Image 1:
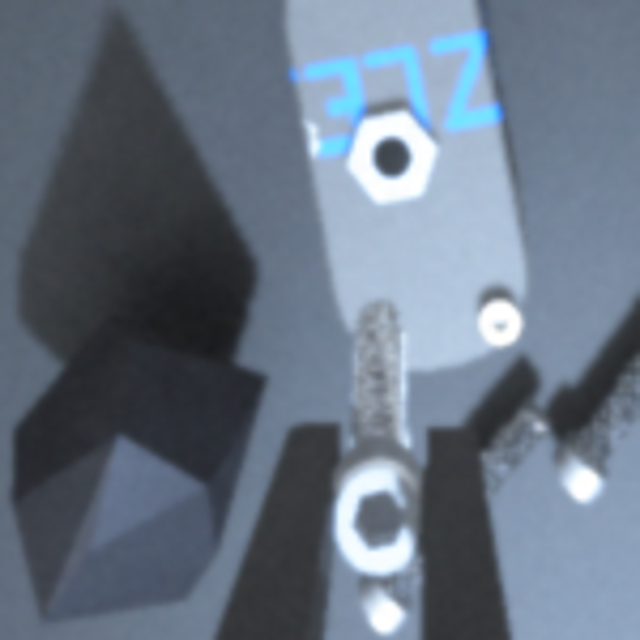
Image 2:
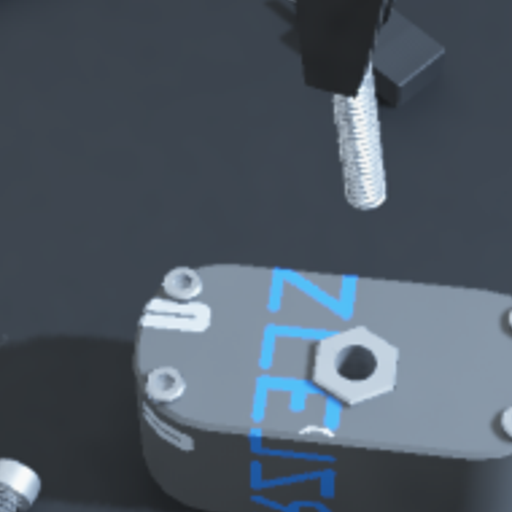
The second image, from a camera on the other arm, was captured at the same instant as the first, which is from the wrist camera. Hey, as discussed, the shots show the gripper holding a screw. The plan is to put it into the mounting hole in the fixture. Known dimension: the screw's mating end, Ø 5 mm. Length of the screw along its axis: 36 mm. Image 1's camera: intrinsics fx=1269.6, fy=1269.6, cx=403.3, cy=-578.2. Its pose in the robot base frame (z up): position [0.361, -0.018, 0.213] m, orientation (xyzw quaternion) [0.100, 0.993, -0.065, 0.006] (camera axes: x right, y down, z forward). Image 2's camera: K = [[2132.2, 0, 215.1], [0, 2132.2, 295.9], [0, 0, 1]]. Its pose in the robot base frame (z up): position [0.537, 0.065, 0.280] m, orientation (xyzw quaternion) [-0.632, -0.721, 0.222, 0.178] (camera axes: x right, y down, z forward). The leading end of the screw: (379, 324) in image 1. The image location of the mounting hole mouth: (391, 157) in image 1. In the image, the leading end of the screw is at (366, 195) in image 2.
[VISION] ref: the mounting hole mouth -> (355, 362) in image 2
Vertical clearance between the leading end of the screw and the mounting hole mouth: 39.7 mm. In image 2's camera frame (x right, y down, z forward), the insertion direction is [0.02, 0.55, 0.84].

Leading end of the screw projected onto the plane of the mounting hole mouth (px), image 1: (392, 158)

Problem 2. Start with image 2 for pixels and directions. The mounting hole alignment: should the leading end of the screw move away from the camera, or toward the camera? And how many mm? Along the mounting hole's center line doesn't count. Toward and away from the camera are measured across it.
0 mm
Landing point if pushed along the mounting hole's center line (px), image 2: (356, 363)
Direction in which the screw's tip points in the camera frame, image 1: [-0.02, 0.26, 0.97]
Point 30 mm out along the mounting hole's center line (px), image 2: (362, 240)

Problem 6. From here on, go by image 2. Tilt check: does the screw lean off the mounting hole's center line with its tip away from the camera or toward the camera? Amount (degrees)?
Toward, 4°
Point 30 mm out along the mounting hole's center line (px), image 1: (382, 274)
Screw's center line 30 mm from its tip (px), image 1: (378, 477)

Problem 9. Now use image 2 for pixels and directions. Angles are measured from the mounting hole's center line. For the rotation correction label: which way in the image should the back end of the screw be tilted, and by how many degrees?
Right, 7°
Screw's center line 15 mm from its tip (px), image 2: (355, 112)
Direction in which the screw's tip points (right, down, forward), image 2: [0.13, 0.61, 0.78]
